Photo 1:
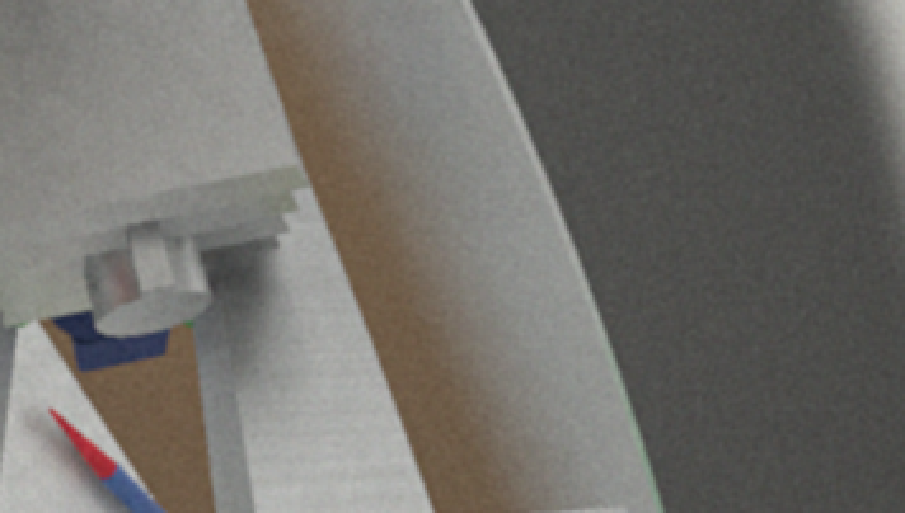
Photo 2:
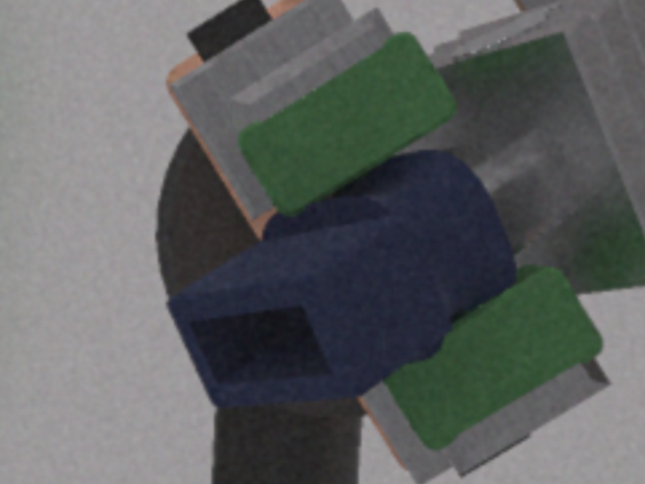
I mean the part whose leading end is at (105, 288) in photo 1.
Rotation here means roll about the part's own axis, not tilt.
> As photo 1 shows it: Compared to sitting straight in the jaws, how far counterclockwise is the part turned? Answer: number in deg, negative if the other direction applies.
13

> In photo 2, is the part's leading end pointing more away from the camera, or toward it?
toward

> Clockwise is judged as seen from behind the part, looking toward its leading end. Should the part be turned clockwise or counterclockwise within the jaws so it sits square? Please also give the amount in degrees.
13° clockwise

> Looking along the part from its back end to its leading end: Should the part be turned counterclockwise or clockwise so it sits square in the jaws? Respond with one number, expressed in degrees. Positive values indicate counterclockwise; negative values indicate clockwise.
-13
